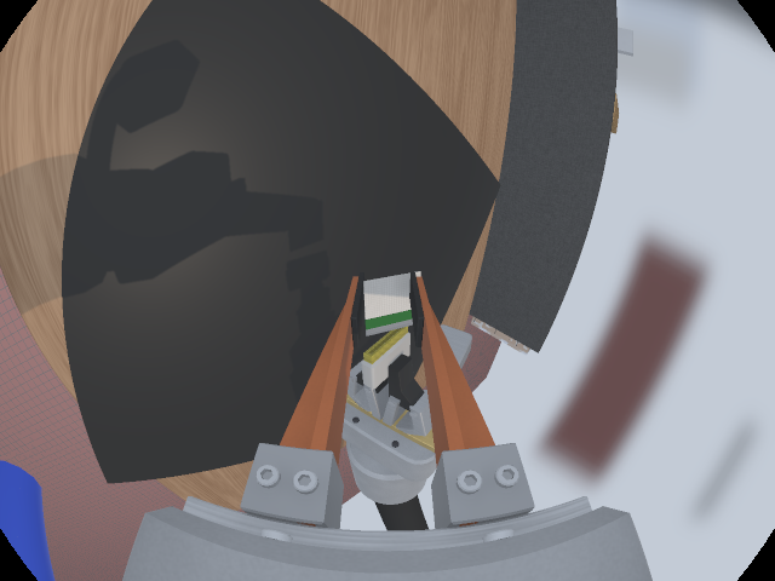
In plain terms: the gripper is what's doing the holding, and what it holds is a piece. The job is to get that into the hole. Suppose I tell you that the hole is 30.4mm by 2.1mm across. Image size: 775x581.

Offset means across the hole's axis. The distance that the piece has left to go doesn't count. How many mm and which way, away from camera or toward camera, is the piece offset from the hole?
2 mm toward the camera.
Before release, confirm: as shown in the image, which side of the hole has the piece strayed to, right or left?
Right
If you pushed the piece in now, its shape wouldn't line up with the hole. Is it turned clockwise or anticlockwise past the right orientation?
It's turned clockwise past it.
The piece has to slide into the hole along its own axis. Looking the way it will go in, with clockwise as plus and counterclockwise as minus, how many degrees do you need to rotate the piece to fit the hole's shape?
-31°
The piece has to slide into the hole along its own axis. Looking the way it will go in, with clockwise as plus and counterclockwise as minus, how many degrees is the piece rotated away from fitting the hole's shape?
+31°
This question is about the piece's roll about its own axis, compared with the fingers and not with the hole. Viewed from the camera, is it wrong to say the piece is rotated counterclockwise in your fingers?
No
